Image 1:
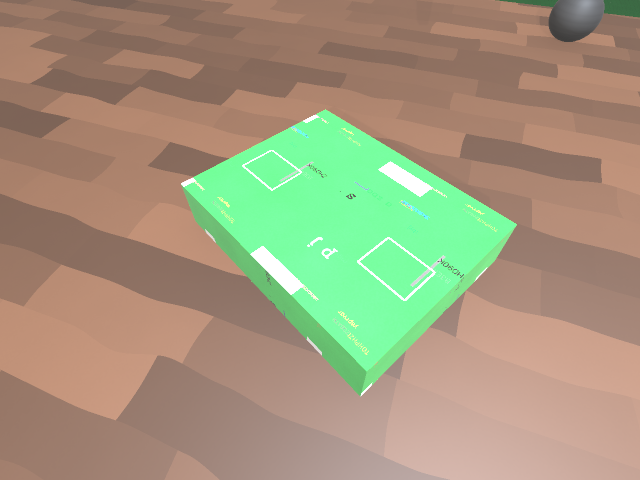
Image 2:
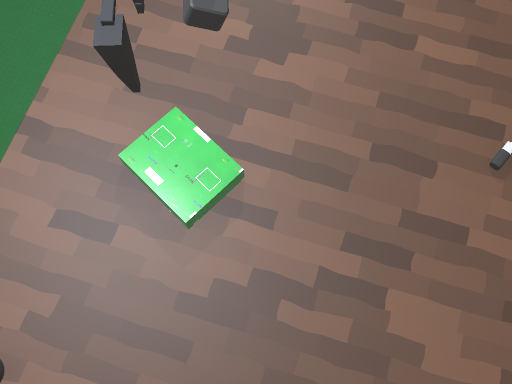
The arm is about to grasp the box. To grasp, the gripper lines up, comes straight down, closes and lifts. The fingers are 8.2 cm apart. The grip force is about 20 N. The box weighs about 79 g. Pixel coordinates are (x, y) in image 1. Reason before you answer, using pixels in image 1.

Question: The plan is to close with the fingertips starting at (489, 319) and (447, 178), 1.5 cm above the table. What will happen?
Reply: Way in: clear.
The fingers overlap it by 1.2 cm from their tips.
They meet a corner or a slope.
That's too steep for friction to hold.
Answer: It slips out as the fingers close.
